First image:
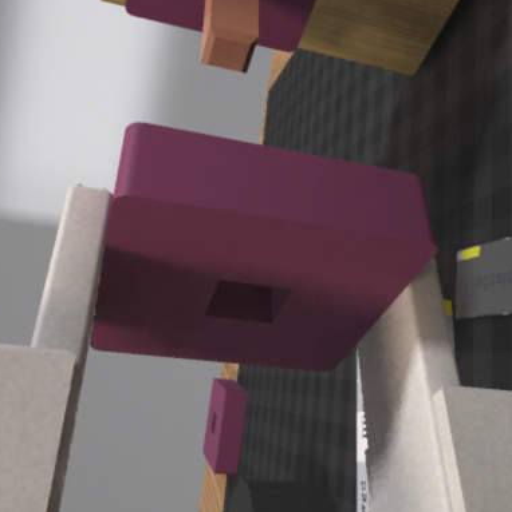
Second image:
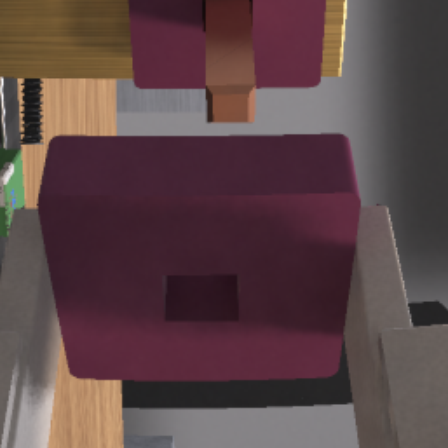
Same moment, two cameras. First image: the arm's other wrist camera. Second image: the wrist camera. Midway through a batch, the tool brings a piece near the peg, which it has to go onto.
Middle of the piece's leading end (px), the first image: (248, 235)
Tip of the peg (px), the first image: (228, 54)
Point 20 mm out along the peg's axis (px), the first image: (225, 126)
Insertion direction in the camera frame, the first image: [-0.04, -0.78, 0.62]
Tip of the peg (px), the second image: (230, 108)
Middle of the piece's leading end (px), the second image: (201, 238)
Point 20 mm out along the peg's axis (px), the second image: (233, 178)
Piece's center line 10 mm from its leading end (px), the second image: (201, 284)
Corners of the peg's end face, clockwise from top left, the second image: (212, 94), (248, 94), (248, 121), (213, 122)
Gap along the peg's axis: 3.96 cm
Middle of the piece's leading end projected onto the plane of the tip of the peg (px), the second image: (201, 88)
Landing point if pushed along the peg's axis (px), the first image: (249, 79)
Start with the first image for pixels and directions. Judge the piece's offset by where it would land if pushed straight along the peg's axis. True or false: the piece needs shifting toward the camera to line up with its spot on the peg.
True
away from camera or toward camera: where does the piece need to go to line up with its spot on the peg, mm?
toward camera, 6.2 mm
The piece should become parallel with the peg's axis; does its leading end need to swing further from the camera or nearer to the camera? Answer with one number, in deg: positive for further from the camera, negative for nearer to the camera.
0
